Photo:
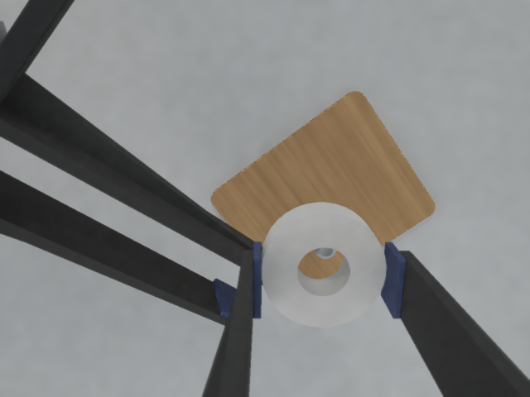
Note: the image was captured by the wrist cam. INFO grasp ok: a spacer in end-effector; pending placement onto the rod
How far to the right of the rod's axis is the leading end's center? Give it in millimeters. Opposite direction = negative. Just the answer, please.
-3.1

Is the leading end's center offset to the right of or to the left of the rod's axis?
Left

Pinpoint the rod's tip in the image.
(326, 250)

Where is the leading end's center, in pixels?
(319, 256)

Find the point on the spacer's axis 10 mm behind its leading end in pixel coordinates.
(322, 269)

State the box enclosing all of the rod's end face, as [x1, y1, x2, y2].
[319, 244, 332, 256]

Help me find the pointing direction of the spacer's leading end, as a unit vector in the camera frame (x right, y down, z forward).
[0.01, -0.26, 0.97]

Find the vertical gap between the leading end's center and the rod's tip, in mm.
5.4 mm

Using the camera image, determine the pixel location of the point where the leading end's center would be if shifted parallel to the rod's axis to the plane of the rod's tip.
(317, 250)

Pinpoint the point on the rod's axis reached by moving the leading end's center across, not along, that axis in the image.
(328, 256)
